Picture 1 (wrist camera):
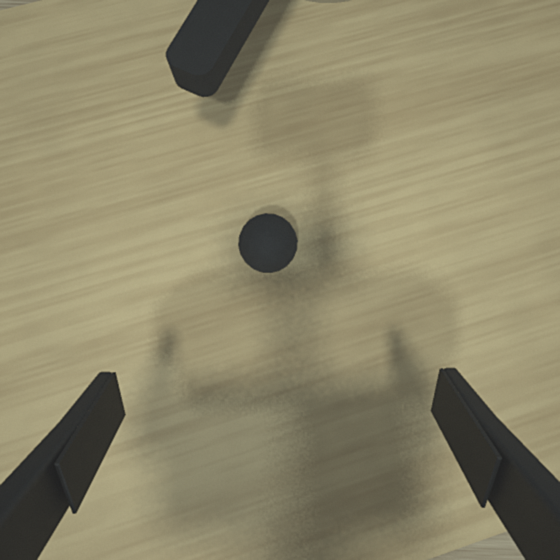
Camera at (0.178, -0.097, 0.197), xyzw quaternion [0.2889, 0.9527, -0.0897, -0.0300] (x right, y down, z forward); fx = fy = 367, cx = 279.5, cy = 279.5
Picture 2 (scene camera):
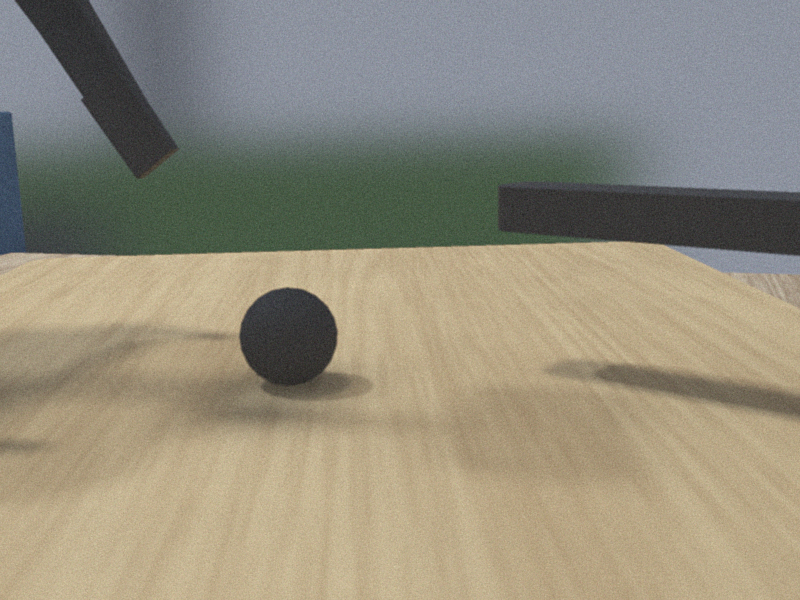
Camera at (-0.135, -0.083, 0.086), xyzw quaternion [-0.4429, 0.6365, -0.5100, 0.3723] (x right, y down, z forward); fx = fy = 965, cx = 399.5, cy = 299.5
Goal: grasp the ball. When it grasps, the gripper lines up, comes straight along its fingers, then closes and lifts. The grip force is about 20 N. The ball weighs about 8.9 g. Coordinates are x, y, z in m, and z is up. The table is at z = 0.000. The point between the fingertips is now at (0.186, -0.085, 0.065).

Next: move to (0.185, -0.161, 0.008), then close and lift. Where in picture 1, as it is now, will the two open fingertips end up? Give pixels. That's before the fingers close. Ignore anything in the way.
(99, 256) and (303, 254)

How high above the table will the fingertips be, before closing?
0.008 m

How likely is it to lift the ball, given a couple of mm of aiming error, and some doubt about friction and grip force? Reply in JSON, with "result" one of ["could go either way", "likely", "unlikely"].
{"result": "likely"}

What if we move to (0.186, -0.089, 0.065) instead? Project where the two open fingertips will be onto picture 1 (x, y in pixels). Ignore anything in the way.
(116, 385) and (428, 381)

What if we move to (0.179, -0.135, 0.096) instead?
(14, 240) and (392, 237)
